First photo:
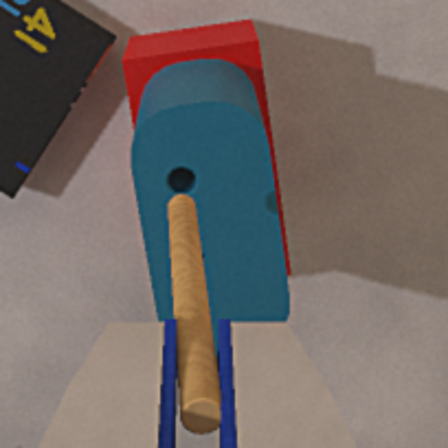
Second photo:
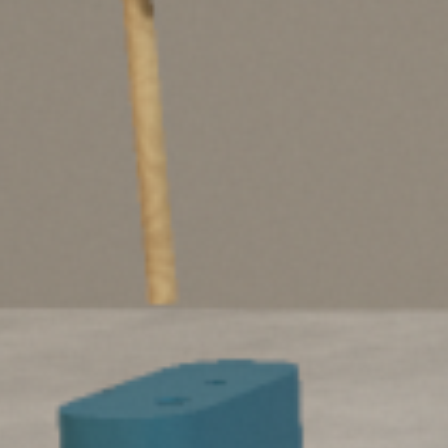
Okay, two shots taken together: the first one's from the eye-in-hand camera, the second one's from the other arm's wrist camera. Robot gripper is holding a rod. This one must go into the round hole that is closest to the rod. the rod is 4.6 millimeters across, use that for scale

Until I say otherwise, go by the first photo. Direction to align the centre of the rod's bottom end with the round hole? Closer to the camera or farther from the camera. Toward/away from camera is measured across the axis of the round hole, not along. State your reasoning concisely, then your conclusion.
The first photo: tip at [181, 206], round hole at [182, 181]
The second photo: tip at [163, 303], round hole at [171, 400]
Let g be the gap along the axis, d the offset away from the first photo's camera, and s the offset to the right in the first photo
s ≈ 0.0 mm
In the first photo it looks 4.3 mm out along the axis: 0.31 g + 0.95 d = 4.3
In the second photo it looks 15.6 mm out along the axis: 0.98 g + 0.14 d + 0.12 s = 15.6
Solving: g = 16.0 mm, d = -0.7 mm
Answer: Farther
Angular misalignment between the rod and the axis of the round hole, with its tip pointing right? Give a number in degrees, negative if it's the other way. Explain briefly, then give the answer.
Tip at [181, 206]
50 mm back along its center line: [194, 339]
If it were straight, that would be at [177, 339]
The difference has a component of 16.9 px right
At about 8.18 px/mm, that's 16.9 / 8.18 = 2.1 mm
Its back end leans asin(2.1 / 50) = 2° that way, so its tip points left
Answer: -2
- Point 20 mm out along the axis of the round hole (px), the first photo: [181, 218]
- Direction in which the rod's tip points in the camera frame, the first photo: [-0.05, -0.13, 0.99]
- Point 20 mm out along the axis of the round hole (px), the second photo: [164, 277]
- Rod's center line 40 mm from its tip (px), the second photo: [142, 55]
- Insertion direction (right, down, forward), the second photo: [0.04, 1.00, 0.07]
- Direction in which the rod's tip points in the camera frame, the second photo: [0.08, 1.00, 0.05]
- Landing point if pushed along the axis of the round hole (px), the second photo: [168, 401]
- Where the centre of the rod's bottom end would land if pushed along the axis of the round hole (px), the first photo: [182, 178]
